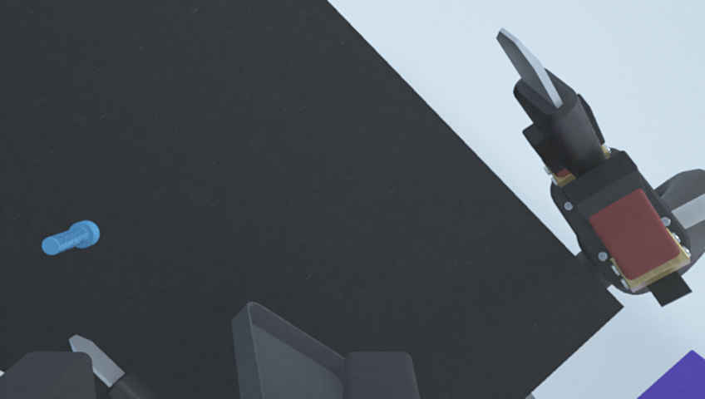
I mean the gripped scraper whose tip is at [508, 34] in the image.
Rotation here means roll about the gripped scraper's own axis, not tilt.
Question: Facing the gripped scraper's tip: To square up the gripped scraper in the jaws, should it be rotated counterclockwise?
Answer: no
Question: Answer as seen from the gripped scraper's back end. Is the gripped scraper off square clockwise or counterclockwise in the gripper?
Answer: clockwise
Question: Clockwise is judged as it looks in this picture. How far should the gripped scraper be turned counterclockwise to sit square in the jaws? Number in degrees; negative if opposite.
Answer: -12
